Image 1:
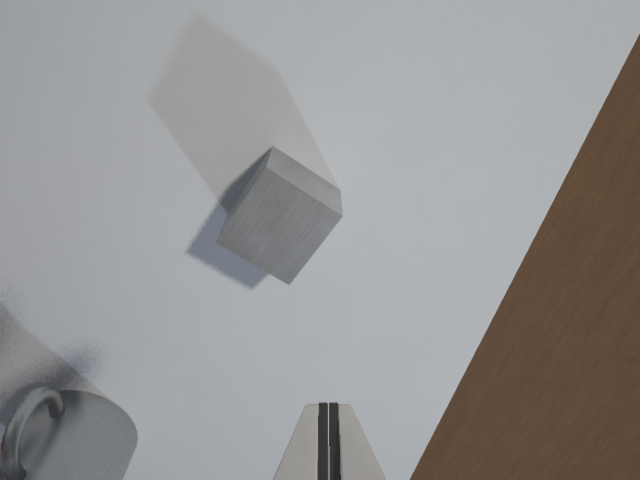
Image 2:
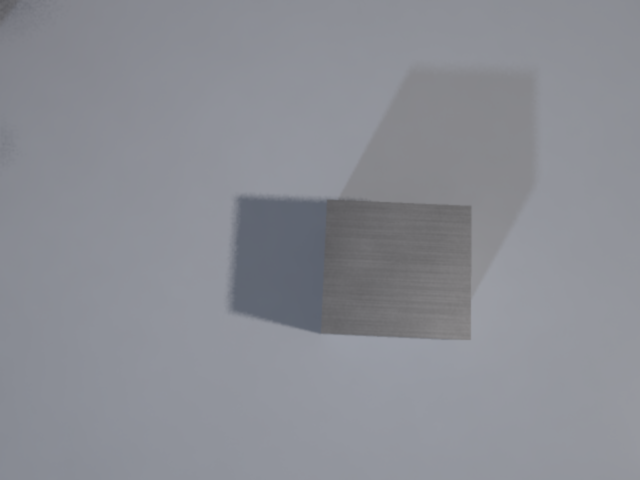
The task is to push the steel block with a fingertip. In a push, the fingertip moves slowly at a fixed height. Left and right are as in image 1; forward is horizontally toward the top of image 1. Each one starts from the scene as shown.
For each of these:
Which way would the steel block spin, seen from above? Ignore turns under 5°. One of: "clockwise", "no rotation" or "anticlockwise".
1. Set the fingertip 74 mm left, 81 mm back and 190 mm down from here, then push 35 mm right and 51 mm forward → clockwise
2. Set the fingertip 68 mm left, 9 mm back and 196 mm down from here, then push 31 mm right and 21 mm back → no rotation
